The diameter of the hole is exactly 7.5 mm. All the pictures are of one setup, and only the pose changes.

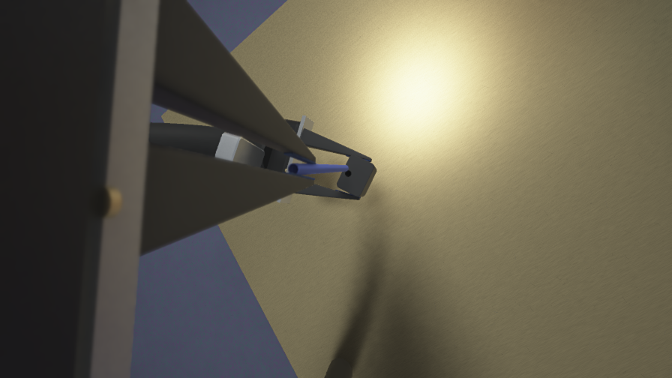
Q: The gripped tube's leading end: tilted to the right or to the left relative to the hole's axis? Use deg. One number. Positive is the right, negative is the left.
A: 1
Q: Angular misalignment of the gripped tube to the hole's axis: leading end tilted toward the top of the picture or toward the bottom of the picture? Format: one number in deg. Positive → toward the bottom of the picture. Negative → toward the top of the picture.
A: -8
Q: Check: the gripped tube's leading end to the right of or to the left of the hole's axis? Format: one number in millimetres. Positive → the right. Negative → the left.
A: 0.3
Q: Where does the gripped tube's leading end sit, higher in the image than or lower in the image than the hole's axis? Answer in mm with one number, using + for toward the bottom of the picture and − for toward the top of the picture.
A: -4.1
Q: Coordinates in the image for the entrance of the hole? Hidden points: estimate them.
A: x=348, y=173

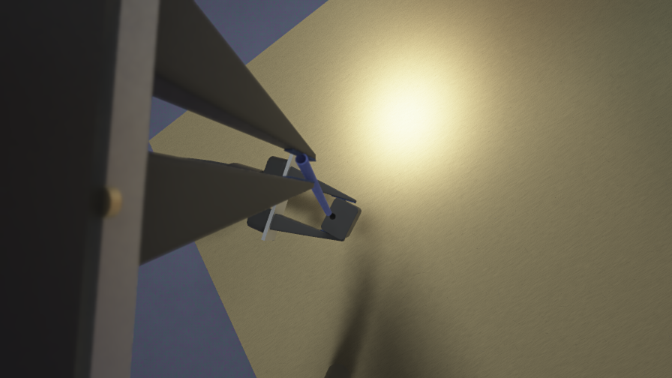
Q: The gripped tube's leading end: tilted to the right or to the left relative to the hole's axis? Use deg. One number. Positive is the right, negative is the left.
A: -8
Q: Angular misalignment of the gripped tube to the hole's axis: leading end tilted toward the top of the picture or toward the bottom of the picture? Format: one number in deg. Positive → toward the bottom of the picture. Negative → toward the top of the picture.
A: 13
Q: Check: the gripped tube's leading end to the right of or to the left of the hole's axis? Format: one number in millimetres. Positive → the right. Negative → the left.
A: 0.5
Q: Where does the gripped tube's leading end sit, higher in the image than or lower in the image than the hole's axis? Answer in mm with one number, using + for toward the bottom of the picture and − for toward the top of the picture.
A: -4.0
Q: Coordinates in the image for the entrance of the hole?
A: x=332, y=216
